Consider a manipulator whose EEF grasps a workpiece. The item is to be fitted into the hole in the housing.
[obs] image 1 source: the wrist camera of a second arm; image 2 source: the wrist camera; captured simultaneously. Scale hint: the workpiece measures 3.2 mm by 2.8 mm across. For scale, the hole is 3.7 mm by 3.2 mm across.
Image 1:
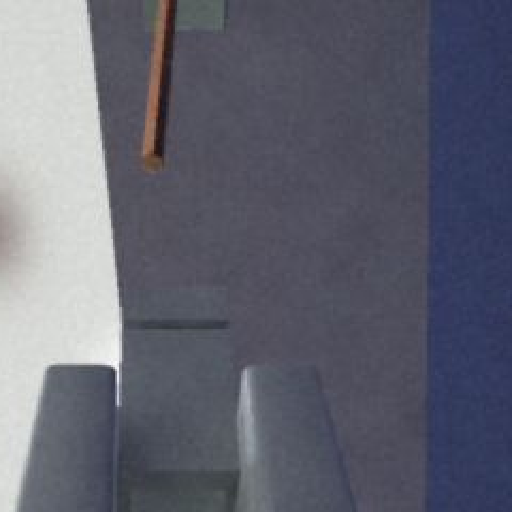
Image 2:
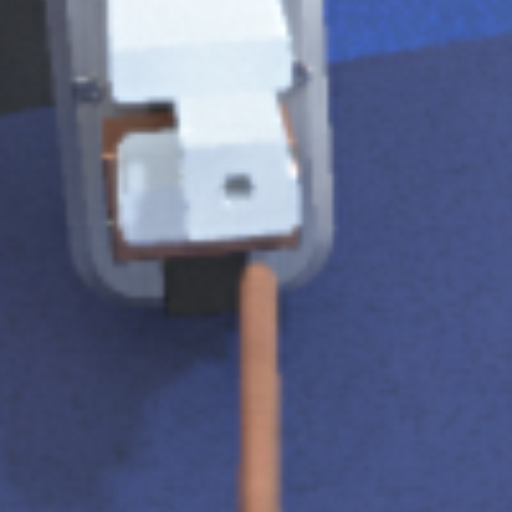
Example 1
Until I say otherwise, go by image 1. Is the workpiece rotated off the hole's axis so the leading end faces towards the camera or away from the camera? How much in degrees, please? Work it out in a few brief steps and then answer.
Leading end at x=152, y=162
30 mm back along its center line: x=166, y=22
If it were straight, that would be at x=151, y=36
The difference has a component of 14.1 px towards the camera
At about 6.56 px/mm, that's 14.1 / 6.56 = 2.1 mm
Its back end leans asin(2.1 / 30) = 4° that way, so its leading end points away from the camera
=> away, 4°

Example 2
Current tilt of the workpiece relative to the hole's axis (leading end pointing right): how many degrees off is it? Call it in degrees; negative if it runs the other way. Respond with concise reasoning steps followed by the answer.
Leading end at x=152, y=162
30 mm back along its center line: x=166, y=22
If it were straight, that would be at x=151, y=36
The difference has a component of 14.7 px right
At about 6.86 px/mm, that's 14.7 / 6.86 = 2.1 mm
Its back end leans asin(2.1 / 30) = 4° that way, so its leading end points left
=> -4

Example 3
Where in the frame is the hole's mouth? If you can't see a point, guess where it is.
x=172, y=323

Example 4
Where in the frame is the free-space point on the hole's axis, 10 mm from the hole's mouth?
x=170, y=259

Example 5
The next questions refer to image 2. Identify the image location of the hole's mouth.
x=237, y=190

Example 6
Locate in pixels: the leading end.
x=258, y=276

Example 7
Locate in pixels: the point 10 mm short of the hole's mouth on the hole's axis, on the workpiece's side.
x=243, y=224

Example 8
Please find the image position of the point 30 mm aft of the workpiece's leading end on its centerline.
x=259, y=447

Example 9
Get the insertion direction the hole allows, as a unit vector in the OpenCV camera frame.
[-0.07, -0.36, 0.93]

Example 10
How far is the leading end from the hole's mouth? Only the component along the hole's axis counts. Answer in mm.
28.5 mm

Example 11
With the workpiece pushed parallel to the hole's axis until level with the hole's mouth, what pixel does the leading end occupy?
x=240, y=172

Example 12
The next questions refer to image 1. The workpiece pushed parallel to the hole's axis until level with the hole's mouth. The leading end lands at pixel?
x=153, y=326

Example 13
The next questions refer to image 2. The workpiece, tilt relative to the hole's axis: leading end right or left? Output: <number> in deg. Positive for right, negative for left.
+5

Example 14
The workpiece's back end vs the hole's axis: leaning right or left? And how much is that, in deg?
left, 5°
